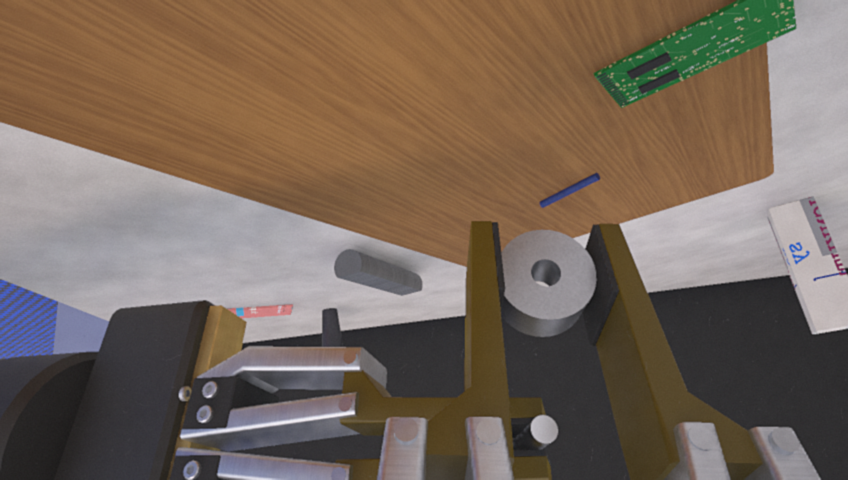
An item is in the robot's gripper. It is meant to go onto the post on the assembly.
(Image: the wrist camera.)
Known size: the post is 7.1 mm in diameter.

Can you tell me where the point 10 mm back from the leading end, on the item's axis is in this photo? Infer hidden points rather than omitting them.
(543, 280)

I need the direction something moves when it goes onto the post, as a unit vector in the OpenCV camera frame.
[-0.01, 0.50, 0.86]

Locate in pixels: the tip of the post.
(544, 429)

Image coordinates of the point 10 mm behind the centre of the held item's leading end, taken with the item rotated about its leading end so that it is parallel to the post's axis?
(546, 278)

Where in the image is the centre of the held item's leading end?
(538, 293)

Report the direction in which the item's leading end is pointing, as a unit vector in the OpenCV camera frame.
[0.07, 0.46, 0.88]

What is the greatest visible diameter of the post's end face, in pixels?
29 px

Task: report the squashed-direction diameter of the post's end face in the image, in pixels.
26 px

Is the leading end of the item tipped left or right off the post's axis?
Right

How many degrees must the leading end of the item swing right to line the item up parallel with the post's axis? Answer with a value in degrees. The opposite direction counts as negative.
-5

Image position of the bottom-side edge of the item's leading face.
(543, 337)

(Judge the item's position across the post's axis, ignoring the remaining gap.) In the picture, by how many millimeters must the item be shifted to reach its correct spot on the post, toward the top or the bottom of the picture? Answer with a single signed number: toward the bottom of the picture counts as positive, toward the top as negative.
+35 mm

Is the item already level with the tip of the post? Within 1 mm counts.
No

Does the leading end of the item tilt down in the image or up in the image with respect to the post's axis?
Up

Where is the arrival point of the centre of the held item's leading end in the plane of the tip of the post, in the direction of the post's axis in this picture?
(533, 304)

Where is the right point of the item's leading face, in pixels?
(583, 292)
